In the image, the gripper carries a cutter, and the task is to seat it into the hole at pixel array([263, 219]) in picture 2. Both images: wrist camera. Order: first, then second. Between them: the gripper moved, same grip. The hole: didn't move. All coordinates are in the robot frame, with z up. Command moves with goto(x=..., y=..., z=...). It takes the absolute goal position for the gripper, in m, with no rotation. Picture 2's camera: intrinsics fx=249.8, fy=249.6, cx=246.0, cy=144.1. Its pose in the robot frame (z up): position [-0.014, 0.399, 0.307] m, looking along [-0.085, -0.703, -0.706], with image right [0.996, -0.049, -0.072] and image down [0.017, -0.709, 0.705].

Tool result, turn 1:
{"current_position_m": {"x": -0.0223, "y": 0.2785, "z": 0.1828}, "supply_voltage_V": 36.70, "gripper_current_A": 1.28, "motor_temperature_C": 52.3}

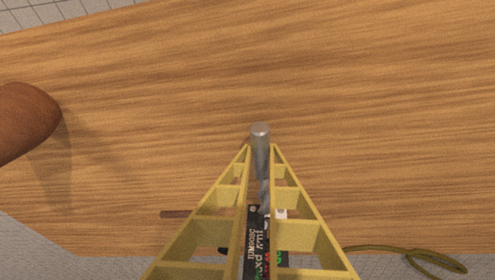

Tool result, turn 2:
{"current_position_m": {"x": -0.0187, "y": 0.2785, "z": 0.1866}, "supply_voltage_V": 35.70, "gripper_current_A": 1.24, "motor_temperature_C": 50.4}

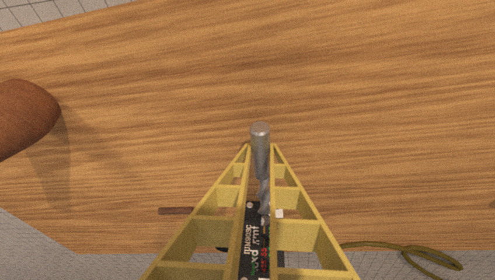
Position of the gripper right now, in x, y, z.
{"x": -0.0187, "y": 0.2785, "z": 0.1866}
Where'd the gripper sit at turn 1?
{"x": -0.0223, "y": 0.2785, "z": 0.1828}
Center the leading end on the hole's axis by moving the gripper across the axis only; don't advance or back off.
goto(x=-0.0191, y=0.2785, z=0.1909)
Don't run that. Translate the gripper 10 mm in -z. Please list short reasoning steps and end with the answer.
Now at {"x": -0.0187, "y": 0.2785, "z": 0.1866}
Move by {"x": 0.0000, "y": 0.0000, "z": -0.0100}
x: -0.0187 + 0.0000 = -0.0187
y: 0.2785 + 0.0000 = 0.2785
z: 0.1866 - 0.0100 = 0.1766
Final answer: goto(x=-0.0187, y=0.2785, z=0.1766)
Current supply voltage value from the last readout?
35.70 V
